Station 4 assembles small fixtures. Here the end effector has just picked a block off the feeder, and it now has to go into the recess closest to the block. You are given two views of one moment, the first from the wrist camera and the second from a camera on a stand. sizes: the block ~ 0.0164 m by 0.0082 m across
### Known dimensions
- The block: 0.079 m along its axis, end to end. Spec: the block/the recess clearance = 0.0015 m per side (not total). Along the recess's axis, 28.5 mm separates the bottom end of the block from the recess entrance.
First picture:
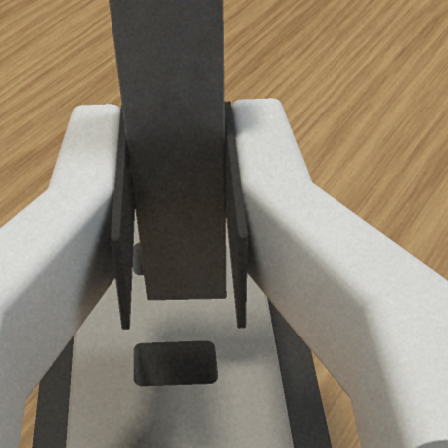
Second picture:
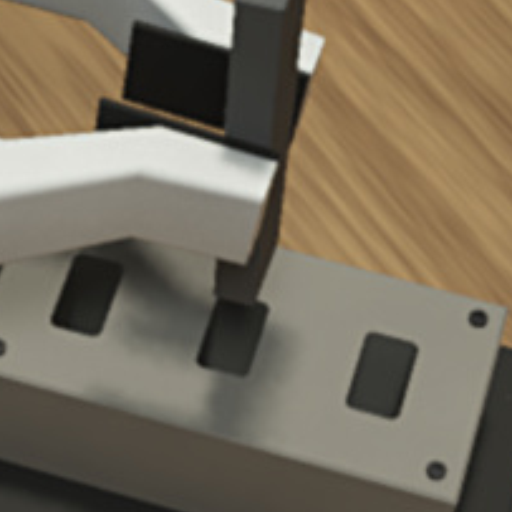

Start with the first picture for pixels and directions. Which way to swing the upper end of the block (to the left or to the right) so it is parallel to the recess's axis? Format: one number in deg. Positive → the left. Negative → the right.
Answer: -1

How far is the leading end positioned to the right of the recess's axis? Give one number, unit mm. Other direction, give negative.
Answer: 3.5

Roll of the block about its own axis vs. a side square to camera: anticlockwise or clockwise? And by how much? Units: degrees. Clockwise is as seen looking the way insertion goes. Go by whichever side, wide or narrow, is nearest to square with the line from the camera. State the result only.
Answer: Clockwise, 2 deg

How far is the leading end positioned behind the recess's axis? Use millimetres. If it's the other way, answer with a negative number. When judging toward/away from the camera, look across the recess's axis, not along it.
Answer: 0.5

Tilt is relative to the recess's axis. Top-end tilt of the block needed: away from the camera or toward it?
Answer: The top end needs tilting 4° away from the camera.

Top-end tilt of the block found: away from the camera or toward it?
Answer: The top end is tilted 4° toward the camera.

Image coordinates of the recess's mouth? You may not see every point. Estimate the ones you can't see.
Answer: (175, 363)

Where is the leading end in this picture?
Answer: (186, 283)

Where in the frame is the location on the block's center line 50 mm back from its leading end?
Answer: (174, 110)

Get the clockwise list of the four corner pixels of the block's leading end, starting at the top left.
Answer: (147, 267), (224, 265), (227, 299), (147, 301)

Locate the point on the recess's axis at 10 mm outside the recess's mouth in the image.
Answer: (173, 337)

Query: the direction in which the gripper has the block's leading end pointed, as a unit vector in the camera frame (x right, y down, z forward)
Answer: [0.10, 0.77, 0.63]

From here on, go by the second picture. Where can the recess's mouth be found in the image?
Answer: (232, 334)

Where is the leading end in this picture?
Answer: (246, 268)

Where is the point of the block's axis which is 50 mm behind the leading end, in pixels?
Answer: (262, 91)

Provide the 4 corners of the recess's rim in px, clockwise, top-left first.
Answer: (219, 289), (271, 303), (246, 380), (193, 365)

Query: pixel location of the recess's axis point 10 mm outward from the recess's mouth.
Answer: (238, 307)

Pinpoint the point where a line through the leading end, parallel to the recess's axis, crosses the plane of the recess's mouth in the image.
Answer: (230, 348)

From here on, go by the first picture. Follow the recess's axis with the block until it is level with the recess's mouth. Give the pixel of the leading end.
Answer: (189, 360)
